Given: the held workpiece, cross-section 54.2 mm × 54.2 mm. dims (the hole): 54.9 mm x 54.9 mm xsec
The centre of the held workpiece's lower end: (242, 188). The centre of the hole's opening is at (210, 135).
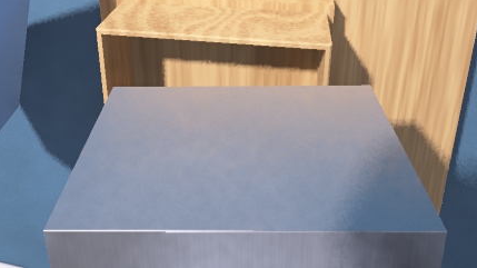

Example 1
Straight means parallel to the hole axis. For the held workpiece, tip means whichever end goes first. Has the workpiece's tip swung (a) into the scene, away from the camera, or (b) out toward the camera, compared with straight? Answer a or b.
a
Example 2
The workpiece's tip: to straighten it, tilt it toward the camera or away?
Toward, by 1.7°.
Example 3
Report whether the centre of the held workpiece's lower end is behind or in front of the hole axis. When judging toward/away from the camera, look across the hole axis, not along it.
behind
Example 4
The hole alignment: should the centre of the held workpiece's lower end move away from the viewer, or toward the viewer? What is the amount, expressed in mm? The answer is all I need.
toward, 0.8 mm
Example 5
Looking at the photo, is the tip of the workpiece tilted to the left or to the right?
To the left.
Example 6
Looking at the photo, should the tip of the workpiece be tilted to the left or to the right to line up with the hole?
To the right.
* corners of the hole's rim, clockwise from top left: (101, 34), (325, 49), (311, 229), (118, 204)
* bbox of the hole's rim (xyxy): [101, 34, 325, 229]
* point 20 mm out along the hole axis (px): (193, 198)
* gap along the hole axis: 13.2 mm
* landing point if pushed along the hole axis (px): (247, 147)
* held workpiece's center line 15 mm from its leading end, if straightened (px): (233, 248)
